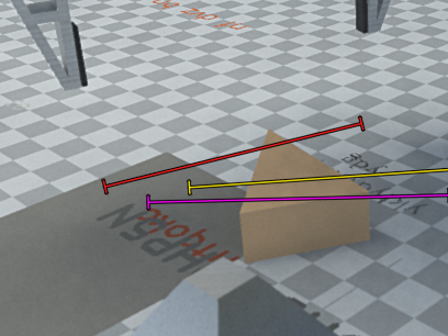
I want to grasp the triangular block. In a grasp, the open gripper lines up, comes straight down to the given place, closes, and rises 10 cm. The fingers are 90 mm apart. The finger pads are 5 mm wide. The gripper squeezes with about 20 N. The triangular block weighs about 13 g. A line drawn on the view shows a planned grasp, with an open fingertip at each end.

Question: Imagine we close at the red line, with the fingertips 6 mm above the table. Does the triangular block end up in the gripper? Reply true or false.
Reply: false
